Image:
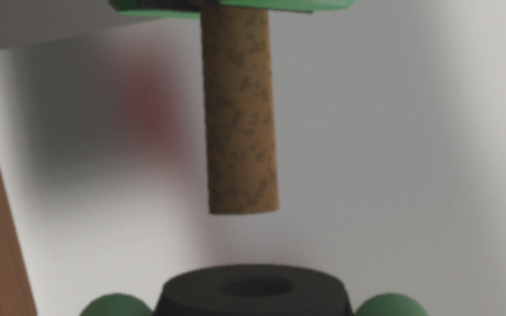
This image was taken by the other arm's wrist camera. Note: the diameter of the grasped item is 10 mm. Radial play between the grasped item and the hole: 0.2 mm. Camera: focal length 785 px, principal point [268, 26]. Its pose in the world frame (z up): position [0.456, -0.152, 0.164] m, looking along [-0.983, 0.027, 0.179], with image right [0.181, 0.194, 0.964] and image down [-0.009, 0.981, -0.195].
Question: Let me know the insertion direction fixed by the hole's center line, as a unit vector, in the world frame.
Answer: [0.05, 0.98, -0.21]

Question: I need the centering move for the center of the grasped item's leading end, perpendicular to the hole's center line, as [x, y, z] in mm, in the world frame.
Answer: [2.2, 0.1, 1.0]

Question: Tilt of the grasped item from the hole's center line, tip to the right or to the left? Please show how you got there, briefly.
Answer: Tip at [244, 211]
20 mm back along its center line: [236, 69]
If it were straight, that would be at [244, 68]
The difference has a component of 7.4 px to the left
At about 6.98 px/mm, that's 7.4 / 6.98 = 1.1 mm
Its rear end leans asin(1.1 / 20) = 3° that way, so its tip points to the right
So: Right

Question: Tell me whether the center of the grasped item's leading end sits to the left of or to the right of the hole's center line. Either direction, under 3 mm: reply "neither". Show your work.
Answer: Tip at [244, 211], hole at [253, 285]
Gap along the axis ≈ 9.8 mm
Pushed straight in, it lands at [243, 281]
Its miss has a component of 9.8 px to the left
Scale that way ≈ 7.2 px/mm
Offset = 9.8 / 7.2 = 1.4 mm
So: neither

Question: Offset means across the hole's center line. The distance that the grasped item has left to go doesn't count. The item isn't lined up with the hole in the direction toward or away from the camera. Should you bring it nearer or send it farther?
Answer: Nearer

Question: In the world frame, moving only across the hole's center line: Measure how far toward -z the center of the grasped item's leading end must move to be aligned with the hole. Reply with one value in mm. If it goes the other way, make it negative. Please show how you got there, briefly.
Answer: Move to the right ≈ 1.4 mm, along [0.16, 0.20, 0.97]
Move further from the camera ≈ -2.1 mm, along [-0.99, 0.08, 0.14]
z: 1.4 × 0.97 + -2.1 × 0.14 = 1.1 mm
So: -1.1

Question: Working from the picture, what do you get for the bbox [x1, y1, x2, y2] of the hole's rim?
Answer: [216, 275, 290, 295]

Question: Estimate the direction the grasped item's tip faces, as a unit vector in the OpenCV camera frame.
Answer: [0.05, 0.99, -0.12]

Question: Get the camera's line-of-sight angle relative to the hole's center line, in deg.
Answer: 75
